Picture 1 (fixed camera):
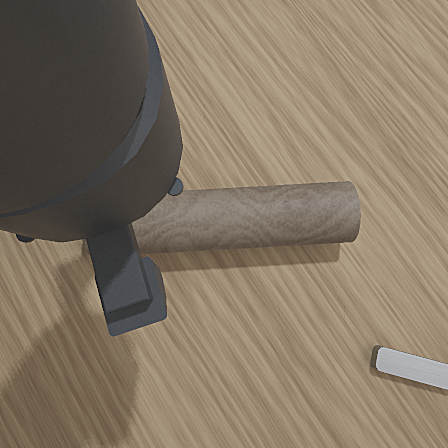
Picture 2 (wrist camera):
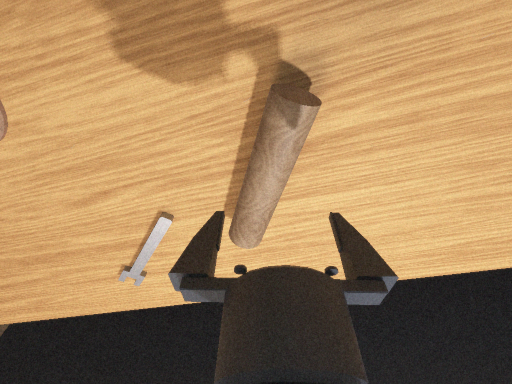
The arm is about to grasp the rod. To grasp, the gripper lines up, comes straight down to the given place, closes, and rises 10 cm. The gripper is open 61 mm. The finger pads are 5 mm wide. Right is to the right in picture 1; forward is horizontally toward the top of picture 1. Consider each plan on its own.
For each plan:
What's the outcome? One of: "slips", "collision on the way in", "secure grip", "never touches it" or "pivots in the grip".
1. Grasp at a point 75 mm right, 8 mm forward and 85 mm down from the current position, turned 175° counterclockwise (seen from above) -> secure grip
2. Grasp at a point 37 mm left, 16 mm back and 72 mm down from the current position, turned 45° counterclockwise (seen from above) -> slips
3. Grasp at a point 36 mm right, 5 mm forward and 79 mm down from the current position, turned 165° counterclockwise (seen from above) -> secure grip
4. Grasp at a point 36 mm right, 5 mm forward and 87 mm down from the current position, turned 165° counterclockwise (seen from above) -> secure grip
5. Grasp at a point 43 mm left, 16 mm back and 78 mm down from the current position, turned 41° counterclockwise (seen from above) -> slips
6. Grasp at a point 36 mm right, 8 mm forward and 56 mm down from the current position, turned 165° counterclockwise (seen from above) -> never touches it
